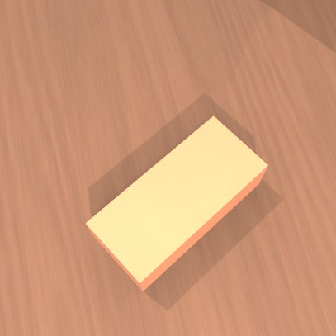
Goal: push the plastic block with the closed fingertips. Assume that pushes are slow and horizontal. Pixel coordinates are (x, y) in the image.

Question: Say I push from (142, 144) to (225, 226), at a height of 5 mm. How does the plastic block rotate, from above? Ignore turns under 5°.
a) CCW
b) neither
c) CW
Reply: c
